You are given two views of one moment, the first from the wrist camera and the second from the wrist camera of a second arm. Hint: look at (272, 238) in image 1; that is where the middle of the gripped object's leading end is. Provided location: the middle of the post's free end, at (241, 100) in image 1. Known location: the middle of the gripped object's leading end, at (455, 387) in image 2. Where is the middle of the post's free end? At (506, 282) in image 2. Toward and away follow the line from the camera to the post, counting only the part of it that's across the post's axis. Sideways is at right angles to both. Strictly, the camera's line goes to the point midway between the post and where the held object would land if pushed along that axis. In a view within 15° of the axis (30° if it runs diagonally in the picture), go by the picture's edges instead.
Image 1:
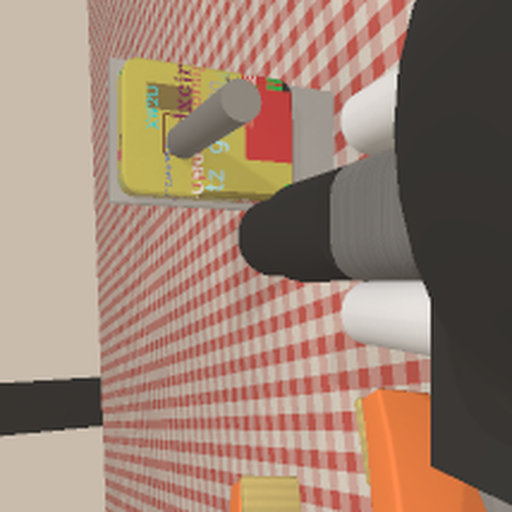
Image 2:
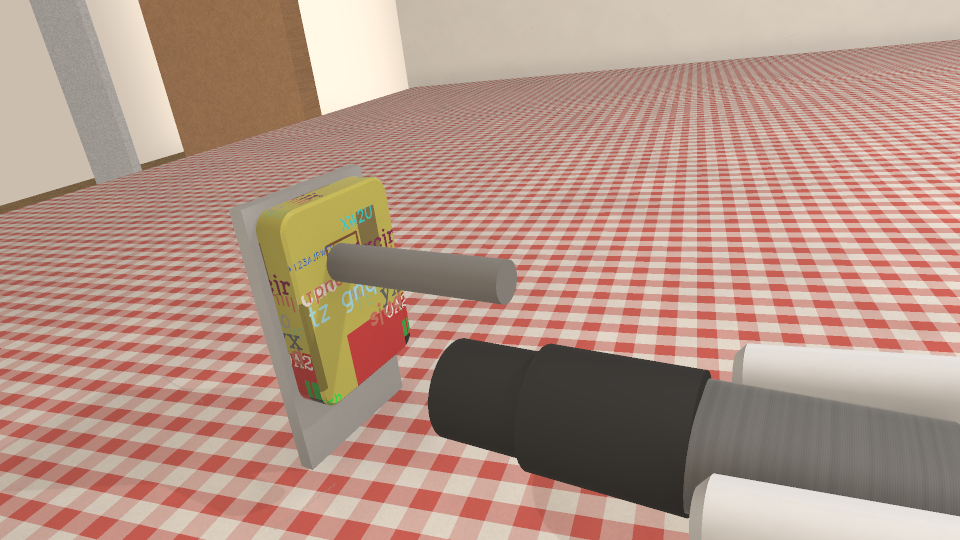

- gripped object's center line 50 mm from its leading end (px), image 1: (388, 217)
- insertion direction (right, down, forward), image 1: [-0.46, 0.00, 0.89]
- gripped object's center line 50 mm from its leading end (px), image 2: (750, 454)
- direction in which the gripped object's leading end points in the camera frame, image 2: [-0.87, -0.10, 0.49]
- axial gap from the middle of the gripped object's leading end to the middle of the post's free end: 6 mm
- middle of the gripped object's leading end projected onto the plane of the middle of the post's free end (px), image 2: (429, 381)
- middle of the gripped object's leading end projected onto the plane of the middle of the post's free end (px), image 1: (263, 239)

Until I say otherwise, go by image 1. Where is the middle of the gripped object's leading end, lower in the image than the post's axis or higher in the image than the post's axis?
lower

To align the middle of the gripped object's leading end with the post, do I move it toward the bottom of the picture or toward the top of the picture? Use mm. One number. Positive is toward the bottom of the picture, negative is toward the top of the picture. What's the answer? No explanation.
-33
